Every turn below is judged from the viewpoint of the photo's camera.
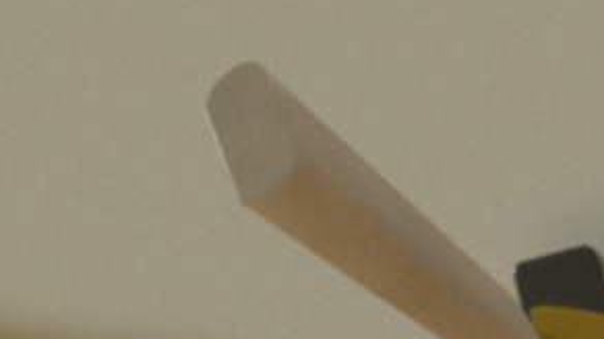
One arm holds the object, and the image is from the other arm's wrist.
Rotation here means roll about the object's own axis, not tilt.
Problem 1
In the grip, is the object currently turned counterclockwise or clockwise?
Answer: Counterclockwise
